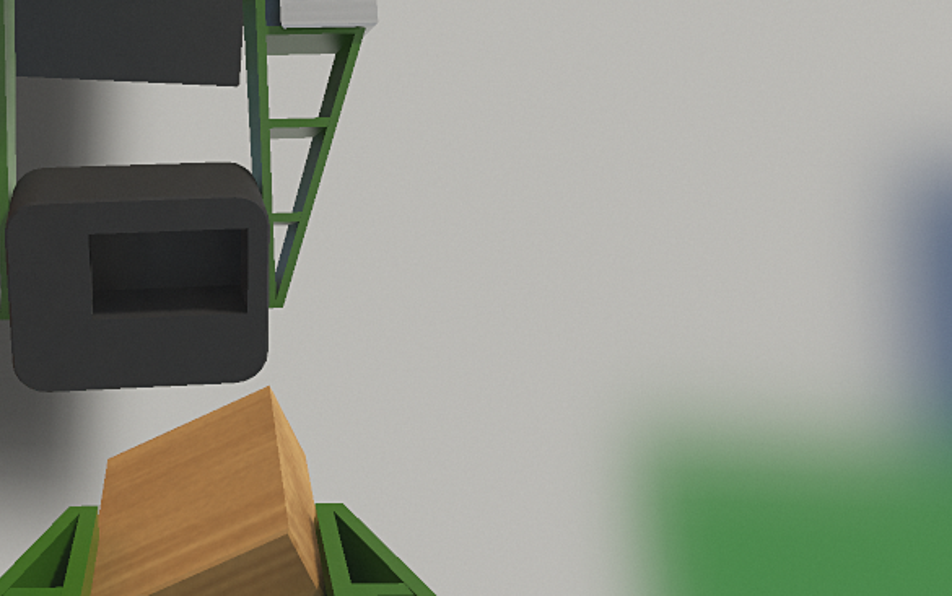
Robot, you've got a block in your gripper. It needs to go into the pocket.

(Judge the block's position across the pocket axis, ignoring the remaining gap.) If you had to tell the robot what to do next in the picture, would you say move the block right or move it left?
I'd say move it left.

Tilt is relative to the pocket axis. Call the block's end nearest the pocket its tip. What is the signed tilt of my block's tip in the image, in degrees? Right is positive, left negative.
4°

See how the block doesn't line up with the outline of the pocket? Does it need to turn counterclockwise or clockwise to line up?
clockwise

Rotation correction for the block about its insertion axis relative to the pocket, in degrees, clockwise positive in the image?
+26

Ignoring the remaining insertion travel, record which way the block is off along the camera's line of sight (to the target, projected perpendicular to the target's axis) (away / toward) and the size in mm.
Toward, 7 mm

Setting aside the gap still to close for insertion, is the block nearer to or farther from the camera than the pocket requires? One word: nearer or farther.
nearer

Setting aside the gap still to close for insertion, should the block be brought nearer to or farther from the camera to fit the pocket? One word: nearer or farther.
farther

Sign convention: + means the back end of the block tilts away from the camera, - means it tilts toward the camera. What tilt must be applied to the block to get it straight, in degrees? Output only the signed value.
+6

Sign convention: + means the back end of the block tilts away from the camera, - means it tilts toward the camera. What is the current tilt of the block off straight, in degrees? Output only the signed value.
-6
